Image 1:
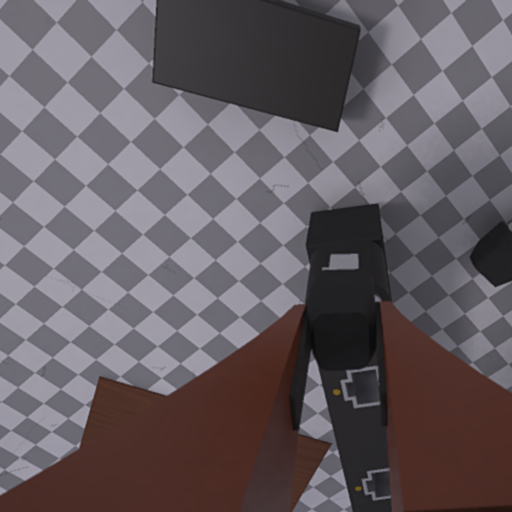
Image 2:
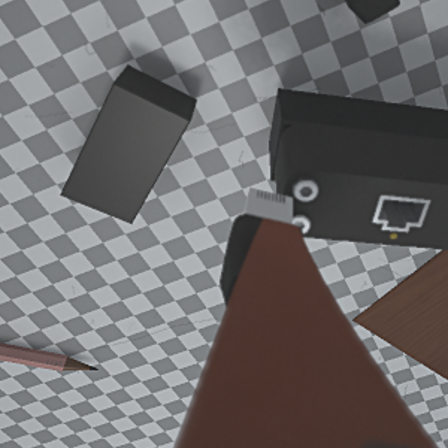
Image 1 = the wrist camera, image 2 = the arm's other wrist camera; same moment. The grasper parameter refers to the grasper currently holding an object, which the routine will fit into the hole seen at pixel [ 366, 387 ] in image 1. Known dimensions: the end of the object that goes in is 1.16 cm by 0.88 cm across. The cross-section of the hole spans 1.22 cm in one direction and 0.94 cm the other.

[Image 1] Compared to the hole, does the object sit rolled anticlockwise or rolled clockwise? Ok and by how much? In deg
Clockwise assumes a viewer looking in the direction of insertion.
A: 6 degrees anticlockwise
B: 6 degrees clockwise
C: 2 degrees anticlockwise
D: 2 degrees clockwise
B
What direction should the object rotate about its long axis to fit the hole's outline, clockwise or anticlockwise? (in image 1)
Anticlockwise
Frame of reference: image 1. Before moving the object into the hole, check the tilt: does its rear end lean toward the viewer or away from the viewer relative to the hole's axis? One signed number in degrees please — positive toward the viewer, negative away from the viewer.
+4
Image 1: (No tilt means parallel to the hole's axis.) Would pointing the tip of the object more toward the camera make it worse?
No
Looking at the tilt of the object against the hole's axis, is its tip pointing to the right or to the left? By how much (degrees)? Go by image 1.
Right, 1 degree
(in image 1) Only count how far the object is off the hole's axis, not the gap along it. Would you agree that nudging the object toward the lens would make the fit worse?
Yes
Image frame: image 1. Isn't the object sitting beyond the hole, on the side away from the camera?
No
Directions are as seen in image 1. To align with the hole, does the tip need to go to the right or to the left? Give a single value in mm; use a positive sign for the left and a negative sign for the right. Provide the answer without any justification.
-4.9
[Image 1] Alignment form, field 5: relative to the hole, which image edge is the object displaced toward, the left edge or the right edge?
Left edge
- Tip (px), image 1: x=345, y=275
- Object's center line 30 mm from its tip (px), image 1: x=342, y=336
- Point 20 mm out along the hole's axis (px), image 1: x=368, y=438
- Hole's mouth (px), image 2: x=401, y=211
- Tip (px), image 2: x=268, y=201
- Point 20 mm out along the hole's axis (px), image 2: x=425, y=263
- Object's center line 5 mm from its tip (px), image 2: x=267, y=213
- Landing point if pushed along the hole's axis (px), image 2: x=268, y=198
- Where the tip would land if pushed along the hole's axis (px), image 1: x=345, y=272
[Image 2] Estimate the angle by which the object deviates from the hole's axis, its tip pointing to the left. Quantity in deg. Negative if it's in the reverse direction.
-4
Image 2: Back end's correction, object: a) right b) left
a
